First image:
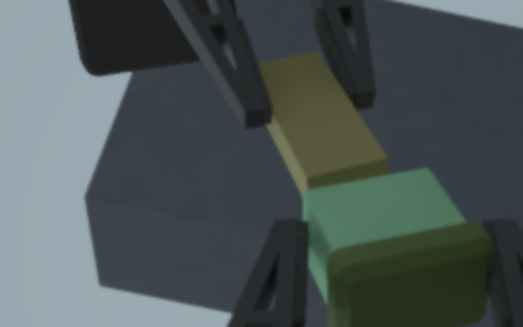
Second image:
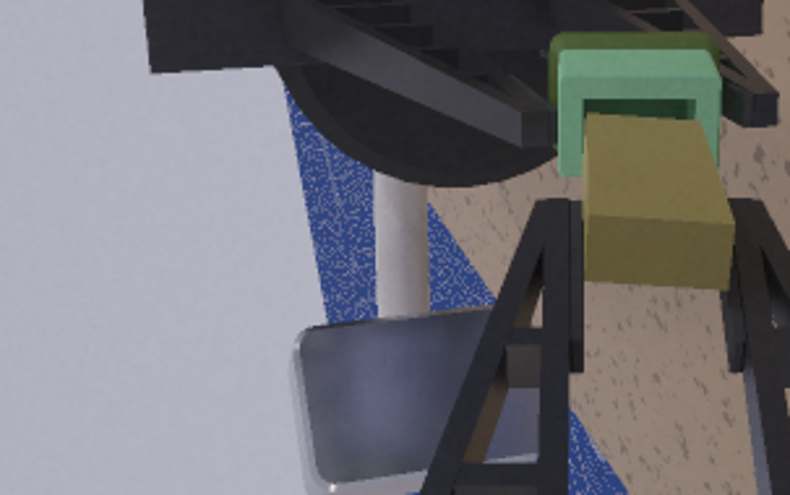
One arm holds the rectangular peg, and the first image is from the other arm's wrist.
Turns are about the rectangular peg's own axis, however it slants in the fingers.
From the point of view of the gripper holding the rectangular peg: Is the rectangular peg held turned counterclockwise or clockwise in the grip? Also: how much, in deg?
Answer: 4 degrees clockwise
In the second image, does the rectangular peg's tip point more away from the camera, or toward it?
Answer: away
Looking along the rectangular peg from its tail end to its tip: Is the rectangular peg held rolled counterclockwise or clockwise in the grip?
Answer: clockwise
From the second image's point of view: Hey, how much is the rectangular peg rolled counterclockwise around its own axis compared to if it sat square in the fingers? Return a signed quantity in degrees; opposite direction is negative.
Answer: -4
